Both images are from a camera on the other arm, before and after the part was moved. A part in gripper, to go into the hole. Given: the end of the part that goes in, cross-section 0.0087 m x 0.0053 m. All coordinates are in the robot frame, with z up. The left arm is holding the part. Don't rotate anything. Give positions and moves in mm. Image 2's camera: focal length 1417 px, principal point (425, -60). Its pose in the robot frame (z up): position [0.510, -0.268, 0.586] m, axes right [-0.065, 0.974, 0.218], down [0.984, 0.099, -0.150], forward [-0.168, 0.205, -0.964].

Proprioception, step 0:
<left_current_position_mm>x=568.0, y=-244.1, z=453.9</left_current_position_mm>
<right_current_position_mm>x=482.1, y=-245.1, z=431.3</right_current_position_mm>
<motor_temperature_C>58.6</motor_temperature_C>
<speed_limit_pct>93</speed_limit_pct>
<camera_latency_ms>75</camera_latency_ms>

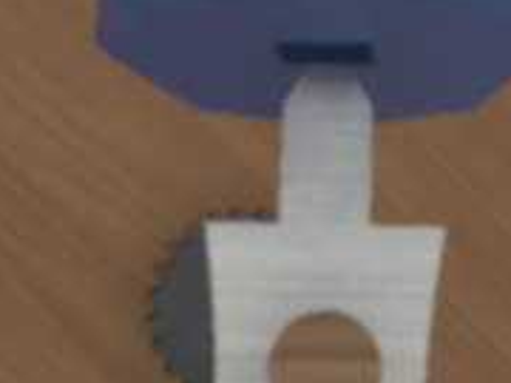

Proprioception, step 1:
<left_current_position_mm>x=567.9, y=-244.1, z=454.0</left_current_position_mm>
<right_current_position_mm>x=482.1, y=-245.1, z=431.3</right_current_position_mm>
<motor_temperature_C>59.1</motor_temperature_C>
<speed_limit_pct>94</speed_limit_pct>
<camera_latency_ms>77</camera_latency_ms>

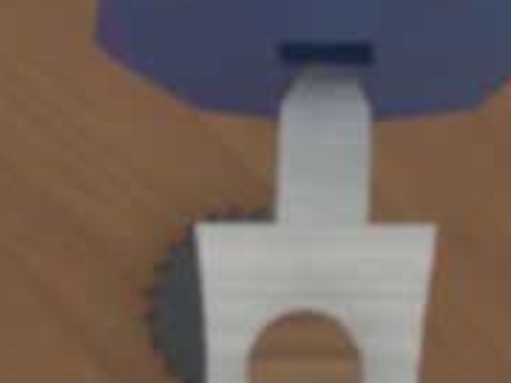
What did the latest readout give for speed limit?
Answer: 94%
